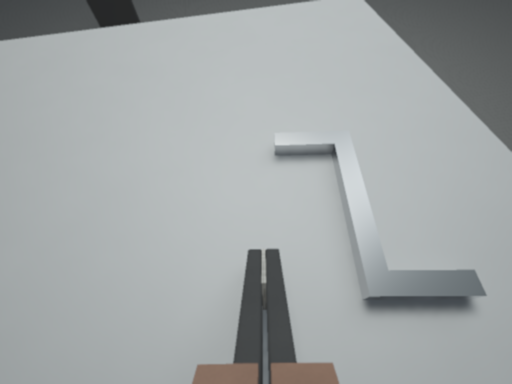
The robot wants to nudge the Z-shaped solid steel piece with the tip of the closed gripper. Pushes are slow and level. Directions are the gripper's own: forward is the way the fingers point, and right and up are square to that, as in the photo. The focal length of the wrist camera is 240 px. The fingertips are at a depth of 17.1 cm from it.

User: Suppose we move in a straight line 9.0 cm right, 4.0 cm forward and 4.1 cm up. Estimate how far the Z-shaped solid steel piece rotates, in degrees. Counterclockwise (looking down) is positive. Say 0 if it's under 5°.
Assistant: 0

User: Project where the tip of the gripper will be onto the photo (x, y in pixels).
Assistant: (370, 187)

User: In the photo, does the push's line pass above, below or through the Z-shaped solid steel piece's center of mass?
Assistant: Through it

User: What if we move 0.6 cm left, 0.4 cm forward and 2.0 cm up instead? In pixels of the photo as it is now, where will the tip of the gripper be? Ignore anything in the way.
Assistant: (254, 231)

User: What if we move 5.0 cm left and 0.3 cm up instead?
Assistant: (193, 257)

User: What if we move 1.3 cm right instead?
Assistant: (282, 258)

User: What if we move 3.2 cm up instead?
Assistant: (262, 216)
